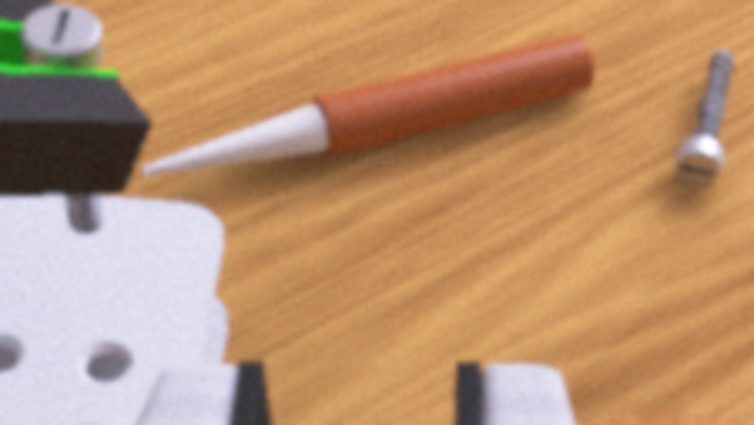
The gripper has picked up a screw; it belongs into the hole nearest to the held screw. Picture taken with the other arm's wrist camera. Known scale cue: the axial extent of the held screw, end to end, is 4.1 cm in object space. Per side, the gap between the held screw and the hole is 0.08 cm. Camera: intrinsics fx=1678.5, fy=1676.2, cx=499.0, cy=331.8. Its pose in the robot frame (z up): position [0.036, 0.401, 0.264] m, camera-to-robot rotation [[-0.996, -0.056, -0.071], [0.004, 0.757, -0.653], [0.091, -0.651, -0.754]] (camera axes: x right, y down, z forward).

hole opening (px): [105, 362]
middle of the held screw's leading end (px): [86, 222]
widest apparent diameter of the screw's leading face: 36 px
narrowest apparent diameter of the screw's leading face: 25 px
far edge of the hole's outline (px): [103, 346]
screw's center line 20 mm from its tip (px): [74, 132]
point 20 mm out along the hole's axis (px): [95, 287]
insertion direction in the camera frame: [-0.09, 0.65, 0.75]
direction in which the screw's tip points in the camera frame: [-0.09, 0.65, 0.75]
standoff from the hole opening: 35.9 mm
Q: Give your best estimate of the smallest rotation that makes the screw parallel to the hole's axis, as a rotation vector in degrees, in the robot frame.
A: [0, 0, 0]
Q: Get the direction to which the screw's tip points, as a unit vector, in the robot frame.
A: [0.00, 0.00, -1.00]
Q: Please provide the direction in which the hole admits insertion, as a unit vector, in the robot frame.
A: [0.00, 0.00, -1.00]
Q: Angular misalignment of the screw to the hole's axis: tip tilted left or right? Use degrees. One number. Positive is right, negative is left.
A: 0
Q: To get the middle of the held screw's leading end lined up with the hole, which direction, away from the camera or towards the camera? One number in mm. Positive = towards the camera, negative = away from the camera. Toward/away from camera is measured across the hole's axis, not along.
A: -0.1
